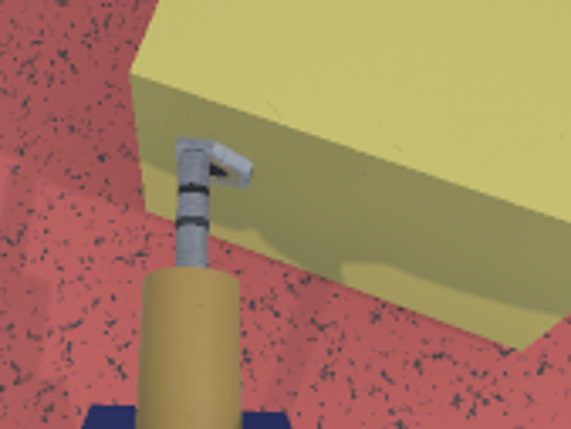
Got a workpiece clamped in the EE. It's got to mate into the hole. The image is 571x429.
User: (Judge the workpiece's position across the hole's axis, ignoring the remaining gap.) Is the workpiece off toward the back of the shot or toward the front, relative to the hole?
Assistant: Toward the front
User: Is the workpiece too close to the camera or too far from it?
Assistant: Too close
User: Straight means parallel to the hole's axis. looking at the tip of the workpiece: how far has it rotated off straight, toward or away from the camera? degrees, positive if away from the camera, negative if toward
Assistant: +5.2°
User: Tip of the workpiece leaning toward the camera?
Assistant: No
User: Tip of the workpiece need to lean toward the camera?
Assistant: Yes
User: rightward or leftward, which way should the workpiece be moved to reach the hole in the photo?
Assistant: rightward
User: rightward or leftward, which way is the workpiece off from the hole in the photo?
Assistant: leftward
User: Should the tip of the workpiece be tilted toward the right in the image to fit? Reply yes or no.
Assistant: yes
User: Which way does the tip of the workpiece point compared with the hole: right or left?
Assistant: Left
